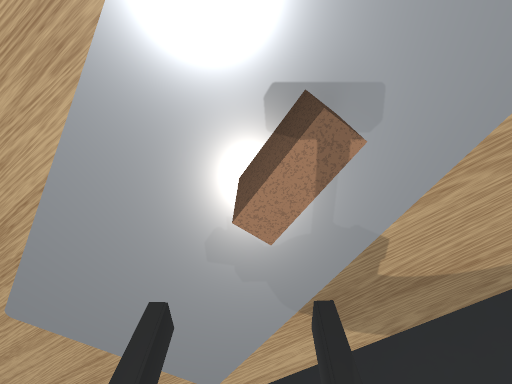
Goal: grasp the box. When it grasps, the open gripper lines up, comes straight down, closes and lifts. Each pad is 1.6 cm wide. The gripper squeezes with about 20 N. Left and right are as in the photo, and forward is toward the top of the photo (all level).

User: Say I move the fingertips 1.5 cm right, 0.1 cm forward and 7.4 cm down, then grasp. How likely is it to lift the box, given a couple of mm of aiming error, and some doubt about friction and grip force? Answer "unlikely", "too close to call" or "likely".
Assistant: too close to call
